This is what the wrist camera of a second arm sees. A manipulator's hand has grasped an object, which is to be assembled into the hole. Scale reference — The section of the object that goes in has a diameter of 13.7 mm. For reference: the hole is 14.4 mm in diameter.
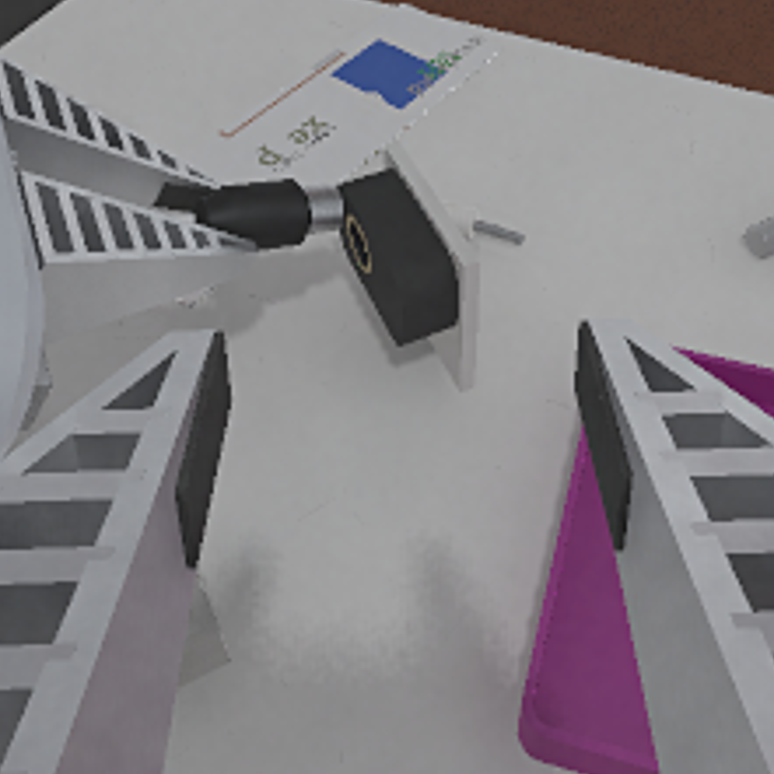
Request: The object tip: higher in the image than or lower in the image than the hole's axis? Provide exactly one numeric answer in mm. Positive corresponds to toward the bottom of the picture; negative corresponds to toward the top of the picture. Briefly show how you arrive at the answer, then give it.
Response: Tip at (339,206), hole at (358,244)
Gap along the axis ≈ 3.2 mm
Pushed straight in, it lands at (349,203)
Its miss has a component of 42.0 px toward the top of the picture
Scale that way ≈ 3.45 px/mm
Offset = 42.0 / 3.45 = 12.2 mm
So: -12.2
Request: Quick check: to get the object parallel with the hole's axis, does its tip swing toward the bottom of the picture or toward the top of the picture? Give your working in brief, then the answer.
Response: Tip at (339,206)
30 mm back along its center line: (239,218)
If it were straight, that would be at (238,238)
The difference has a component of 17.7 px toward the top of the picture
At about 3.65 px/mm, that's 17.7 / 3.65 = 4.8 mm
Its back end leans asin(4.8 / 30) = 9° that way, so its tip points toward the bottom of the picture
So: up
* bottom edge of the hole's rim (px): (366,267)
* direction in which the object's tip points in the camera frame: [0.84, -0.11, 0.54]
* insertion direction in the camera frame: [0.90, -0.29, 0.33]
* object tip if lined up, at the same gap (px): (348,247)
